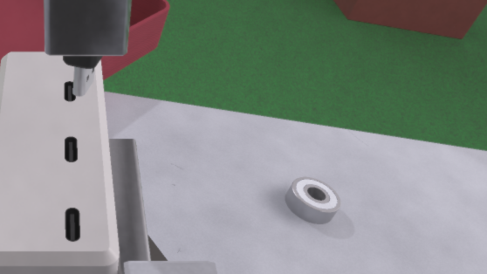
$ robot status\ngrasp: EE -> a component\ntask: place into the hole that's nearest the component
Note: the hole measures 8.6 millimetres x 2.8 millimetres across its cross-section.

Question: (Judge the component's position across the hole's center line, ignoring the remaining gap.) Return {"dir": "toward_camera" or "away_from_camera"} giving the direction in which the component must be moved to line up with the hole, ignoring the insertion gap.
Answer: {"dir": "toward_camera"}
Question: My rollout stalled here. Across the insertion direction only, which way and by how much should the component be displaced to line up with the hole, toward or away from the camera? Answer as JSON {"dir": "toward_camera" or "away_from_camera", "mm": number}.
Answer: {"dir": "toward_camera", "mm": 0.8}
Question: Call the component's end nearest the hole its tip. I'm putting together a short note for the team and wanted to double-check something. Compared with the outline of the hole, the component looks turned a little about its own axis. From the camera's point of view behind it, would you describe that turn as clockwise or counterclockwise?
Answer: Clockwise
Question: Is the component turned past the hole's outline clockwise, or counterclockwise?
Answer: clockwise
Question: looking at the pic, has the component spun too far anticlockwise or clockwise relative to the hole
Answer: clockwise
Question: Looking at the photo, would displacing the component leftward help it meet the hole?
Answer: Yes
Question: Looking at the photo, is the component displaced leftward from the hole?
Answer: No
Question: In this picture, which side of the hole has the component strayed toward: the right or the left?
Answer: It has strayed toward the right.
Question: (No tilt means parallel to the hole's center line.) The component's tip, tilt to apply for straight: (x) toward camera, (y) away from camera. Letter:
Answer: y
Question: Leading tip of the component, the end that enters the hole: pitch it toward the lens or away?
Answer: Away
